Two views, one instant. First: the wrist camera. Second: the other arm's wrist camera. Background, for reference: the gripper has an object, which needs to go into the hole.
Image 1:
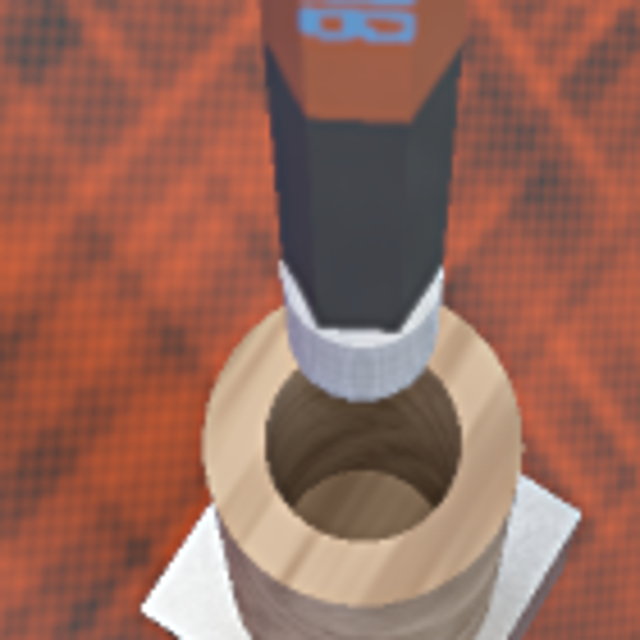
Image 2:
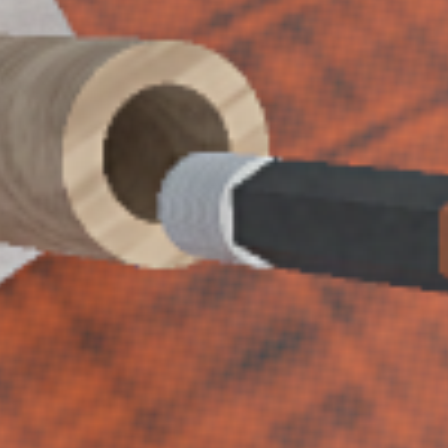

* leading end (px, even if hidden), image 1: [362, 329]
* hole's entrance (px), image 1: [363, 440]
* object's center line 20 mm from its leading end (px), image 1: [362, 223]
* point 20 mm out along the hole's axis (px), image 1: [363, 353]
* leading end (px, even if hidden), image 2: [201, 204]
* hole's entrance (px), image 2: [166, 154]
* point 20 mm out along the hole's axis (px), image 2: [273, 164]
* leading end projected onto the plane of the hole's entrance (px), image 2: [148, 197]
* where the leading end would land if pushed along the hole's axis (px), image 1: [362, 375]
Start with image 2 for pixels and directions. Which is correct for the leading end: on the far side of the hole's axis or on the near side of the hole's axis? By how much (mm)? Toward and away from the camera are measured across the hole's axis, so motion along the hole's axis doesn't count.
1 mm to the near side
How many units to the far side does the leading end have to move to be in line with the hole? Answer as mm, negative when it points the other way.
1
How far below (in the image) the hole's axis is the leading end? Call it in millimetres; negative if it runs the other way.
4
